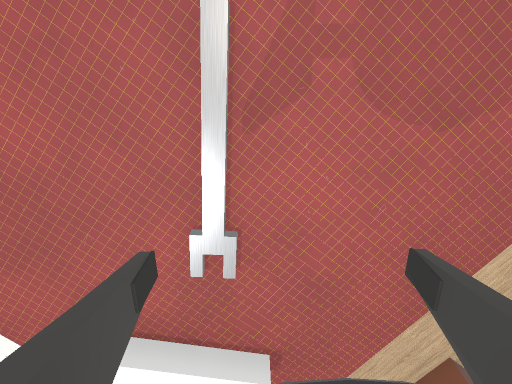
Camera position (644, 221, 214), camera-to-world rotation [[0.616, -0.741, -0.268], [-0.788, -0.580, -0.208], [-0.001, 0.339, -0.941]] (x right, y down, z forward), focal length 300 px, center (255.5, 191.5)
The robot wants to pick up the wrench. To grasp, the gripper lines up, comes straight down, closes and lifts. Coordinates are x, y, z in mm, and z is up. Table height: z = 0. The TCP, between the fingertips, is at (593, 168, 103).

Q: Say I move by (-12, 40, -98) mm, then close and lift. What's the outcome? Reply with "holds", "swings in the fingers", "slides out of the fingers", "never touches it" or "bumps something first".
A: holds

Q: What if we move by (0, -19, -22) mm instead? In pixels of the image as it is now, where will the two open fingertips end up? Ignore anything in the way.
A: (202, 259) and (412, 257)

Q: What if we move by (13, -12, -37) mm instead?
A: (209, 220) and (408, 218)

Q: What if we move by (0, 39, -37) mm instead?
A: (114, 183) and (321, 180)

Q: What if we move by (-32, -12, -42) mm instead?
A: (168, 271) and (348, 269)

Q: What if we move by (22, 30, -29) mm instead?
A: (146, 165) and (370, 163)

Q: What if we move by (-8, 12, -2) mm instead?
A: (124, 258) and (371, 256)

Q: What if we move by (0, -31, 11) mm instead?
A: (211, 316) and (469, 314)
